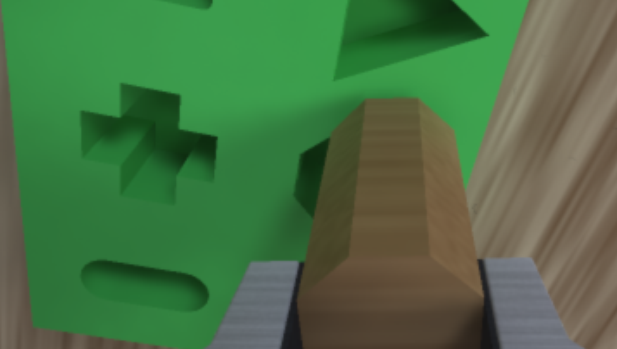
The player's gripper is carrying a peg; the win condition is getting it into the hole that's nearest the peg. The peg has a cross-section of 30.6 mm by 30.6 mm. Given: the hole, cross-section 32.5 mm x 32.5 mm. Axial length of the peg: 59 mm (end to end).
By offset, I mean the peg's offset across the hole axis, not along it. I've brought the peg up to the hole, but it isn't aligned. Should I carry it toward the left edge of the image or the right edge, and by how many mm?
The left edge, 9.1 mm
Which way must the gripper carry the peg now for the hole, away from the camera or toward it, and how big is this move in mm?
Away from the camera, 13.4 mm.
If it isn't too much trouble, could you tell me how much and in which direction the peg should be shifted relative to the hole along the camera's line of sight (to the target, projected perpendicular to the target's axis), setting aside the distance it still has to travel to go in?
13.4 mm away from the camera
